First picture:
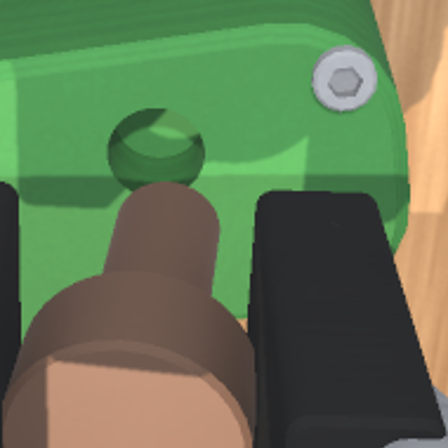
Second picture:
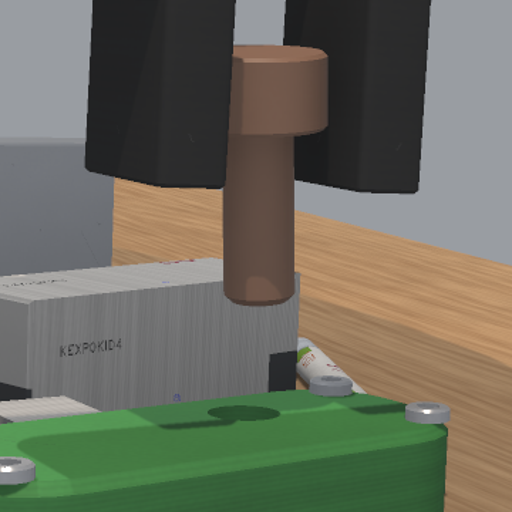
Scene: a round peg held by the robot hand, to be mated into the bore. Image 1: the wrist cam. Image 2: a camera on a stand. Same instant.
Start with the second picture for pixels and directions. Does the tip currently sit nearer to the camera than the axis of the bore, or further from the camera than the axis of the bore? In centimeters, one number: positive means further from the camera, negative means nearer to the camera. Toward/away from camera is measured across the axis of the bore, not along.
0.1
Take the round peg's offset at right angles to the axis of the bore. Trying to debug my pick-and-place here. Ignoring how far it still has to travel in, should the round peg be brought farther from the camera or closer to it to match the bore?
Closer
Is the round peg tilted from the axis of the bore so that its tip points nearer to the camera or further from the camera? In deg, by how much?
further, 4°
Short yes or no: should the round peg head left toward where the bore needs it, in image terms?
Yes
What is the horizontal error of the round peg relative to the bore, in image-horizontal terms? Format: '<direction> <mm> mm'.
right 1 mm
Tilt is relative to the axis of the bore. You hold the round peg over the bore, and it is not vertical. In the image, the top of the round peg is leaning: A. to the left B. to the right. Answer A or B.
A
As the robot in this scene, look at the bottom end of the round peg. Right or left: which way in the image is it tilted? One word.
right
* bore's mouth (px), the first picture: (155, 153)
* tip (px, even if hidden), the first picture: (168, 223)
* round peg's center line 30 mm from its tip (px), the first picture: (127, 429)
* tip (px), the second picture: (259, 300)
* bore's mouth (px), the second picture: (244, 413)
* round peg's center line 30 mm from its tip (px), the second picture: (257, 70)
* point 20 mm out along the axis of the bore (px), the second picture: (249, 261)
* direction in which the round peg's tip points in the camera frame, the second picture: [-0.02, 0.98, 0.19]
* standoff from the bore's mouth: 1.5 cm
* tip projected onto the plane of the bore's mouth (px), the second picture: (255, 412)
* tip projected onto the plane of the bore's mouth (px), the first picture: (172, 153)
